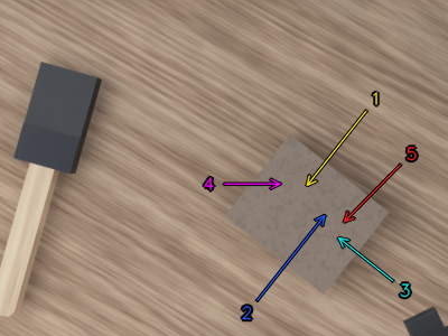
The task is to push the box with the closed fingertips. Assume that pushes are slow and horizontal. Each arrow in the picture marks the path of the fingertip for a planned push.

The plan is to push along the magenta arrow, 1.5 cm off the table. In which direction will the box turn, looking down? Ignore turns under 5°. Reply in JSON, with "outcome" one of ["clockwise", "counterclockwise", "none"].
{"outcome": "clockwise"}

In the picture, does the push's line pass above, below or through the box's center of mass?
Above it

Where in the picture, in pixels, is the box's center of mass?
[306, 213]

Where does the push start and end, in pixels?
From [224, 183] to [279, 183]
